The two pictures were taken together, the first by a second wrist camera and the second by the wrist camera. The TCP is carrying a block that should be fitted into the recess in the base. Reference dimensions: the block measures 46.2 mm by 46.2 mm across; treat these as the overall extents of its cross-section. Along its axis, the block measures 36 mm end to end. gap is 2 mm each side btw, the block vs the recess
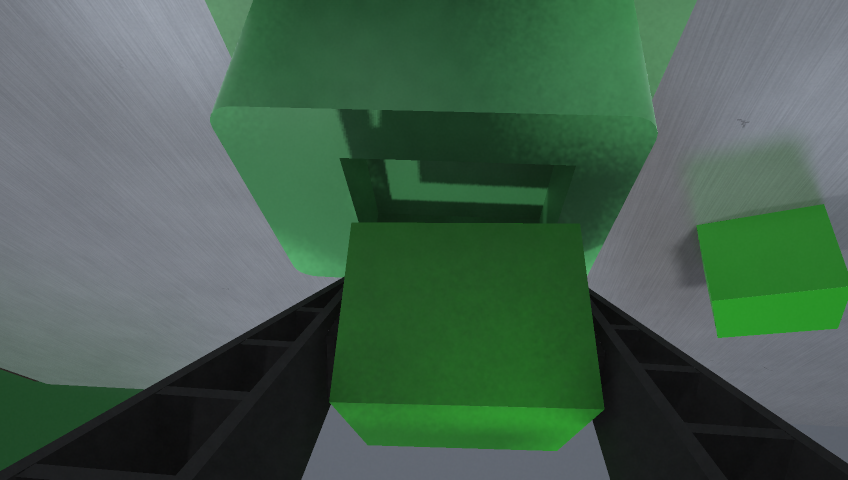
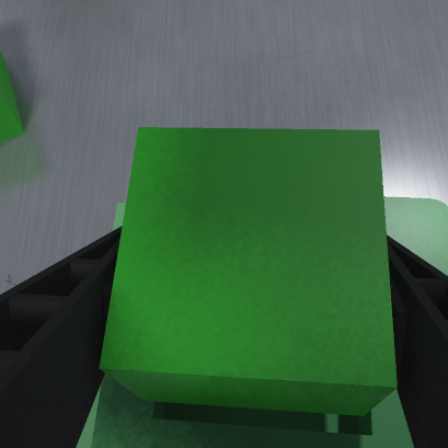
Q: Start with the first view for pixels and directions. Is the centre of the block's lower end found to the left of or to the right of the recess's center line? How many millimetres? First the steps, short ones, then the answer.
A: Leading end at (462, 273), recess at (455, 223)
Gap along the axis ≈ 13.9 mm
Pushed straight in, it lands at (464, 224)
Its miss has a component of 9.7 px to the right
Scale that way ≈ 3.95 px/mm
Offset = 9.7 / 3.95 = 2.5 mm
Final answer: right, 2.5 mm

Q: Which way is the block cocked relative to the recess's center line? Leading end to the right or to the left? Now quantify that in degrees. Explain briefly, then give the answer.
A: Leading end at (462, 273)
30 mm back along its center line: (462, 400)
If it were straight, that would be at (456, 400)
The difference has a component of 6.1 px to the right
At about 4.72 px/mm, that's 6.1 / 4.72 = 1.3 mm
Its tail end leans asin(1.3 / 30) = 2° that way, so its leading end points to the left
Final answer: left, 2 degrees
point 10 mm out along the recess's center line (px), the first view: (453, 258)
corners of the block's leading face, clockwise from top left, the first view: (351, 222), (580, 223), (545, 311), (379, 308)
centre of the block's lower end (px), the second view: (255, 300)
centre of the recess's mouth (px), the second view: (264, 318)
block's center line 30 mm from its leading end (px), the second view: (251, 252)
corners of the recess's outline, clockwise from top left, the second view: (175, 221), (362, 231), (372, 435), (152, 418)
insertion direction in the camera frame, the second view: [0.05, 0.47, 0.88]
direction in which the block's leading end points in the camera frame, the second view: [0.09, 0.47, 0.88]
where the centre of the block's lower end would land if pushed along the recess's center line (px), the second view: (254, 317)

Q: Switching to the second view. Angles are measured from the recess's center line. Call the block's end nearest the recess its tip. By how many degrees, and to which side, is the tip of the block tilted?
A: 2° to the right

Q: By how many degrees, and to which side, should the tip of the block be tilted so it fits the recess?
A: 2° to the left
